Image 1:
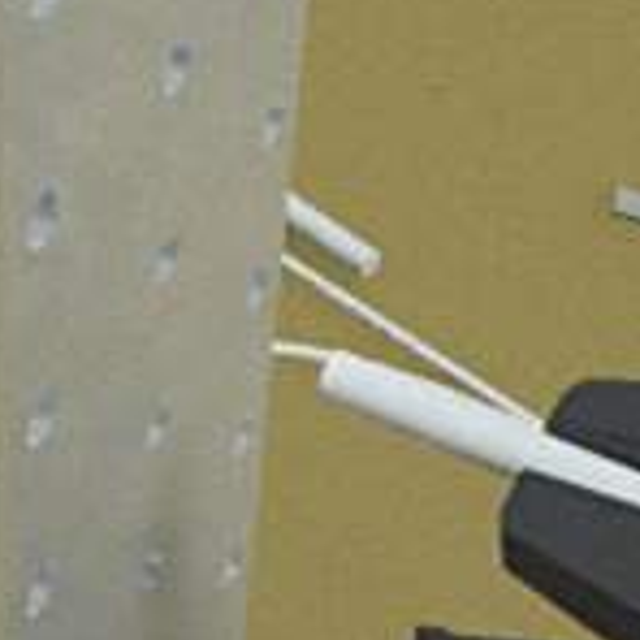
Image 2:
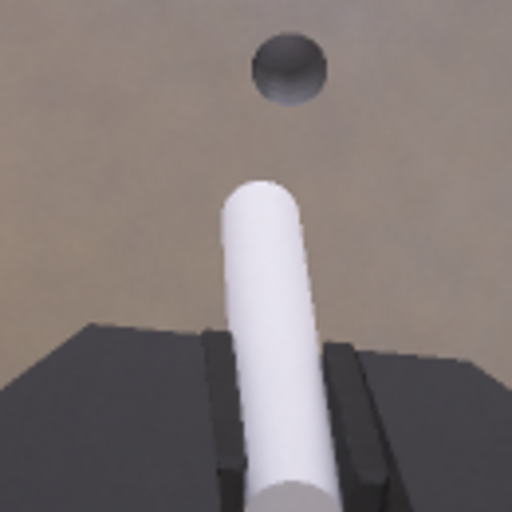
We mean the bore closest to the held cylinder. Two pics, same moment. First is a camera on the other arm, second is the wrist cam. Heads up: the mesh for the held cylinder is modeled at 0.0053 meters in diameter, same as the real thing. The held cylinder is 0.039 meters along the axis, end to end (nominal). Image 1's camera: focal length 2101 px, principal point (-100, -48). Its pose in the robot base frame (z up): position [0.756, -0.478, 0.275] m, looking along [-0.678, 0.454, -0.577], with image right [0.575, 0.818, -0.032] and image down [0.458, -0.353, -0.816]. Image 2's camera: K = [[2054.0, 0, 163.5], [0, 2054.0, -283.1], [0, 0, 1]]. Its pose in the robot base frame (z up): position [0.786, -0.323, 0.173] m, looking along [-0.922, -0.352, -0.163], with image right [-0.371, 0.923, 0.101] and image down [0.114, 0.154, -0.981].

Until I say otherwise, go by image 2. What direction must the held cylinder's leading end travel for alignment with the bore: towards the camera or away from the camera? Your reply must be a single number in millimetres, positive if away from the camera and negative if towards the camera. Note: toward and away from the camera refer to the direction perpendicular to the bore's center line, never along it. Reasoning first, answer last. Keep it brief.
Image 2: tip at (260, 218), bore at (289, 69)
Image 1: tip at (329, 374), bore at (167, 257)
Let g be the gap along the axis, d the offset away from image 2's camera, and s the offset to the right in image 2
s ≈ -3.6 mm
In image 2 it looks 9.6 mm out along the axis: 0.33 g + 0.94 d + 0.03 s = 9.6
In image 1 it looks 19.2 mm out along the axis: 0.95 g + 0.27 d + 0.16 s = 19.2
Solving: g = 19.9 mm, d = 3.4 mm
So: -3.4
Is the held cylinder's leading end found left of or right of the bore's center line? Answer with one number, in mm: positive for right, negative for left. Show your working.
Tip at (260, 218), bore at (289, 69)
Gap along the axis ≈ 19.8 mm
Pushed straight in, it lands at (250, 116)
Its miss has a component of 45.4 px left
Scale that way ≈ 12.78 px/mm
Offset = 45.4 / 12.78 = 3.6 mm
So: -3.6
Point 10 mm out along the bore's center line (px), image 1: (254, 292)
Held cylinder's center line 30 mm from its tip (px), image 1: (624, 497)
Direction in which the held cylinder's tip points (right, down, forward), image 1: [-0.84, -0.30, 0.46]
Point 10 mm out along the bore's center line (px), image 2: (297, 115)
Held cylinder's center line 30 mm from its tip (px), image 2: (283, 440)
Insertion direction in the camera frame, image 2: [0.01, -0.16, 0.99]
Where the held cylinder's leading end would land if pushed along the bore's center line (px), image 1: (154, 300)
